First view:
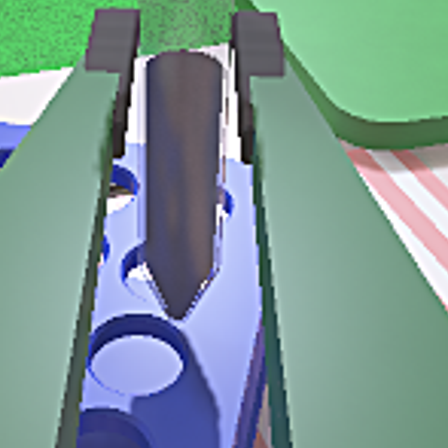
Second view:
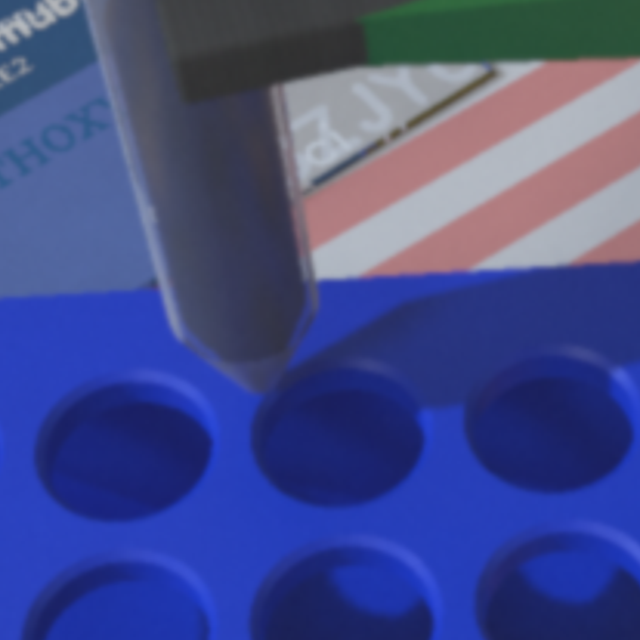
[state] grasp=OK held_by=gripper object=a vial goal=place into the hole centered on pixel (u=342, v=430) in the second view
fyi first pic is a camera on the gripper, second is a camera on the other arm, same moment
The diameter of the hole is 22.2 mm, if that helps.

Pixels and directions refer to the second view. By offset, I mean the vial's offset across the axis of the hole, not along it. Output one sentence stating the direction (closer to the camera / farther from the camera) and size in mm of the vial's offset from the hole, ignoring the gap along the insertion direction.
The vial is 8.5 mm farther from the camera.

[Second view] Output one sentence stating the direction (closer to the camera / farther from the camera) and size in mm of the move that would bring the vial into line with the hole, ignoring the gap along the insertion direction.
Move it 8.5 mm closer to the camera.
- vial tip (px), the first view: (177, 316)
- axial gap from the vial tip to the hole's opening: 2.9 mm
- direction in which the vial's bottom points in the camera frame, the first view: [-0.01, 0.90, 0.43]
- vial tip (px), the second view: (260, 380)
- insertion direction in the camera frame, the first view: [-0.01, 0.90, 0.43]
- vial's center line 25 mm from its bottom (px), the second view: (235, 263)
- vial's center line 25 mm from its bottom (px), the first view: (179, 233)
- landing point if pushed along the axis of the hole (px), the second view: (262, 392)
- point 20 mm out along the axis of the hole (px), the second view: (327, 342)
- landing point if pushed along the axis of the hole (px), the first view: (177, 325)
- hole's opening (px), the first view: (136, 352)
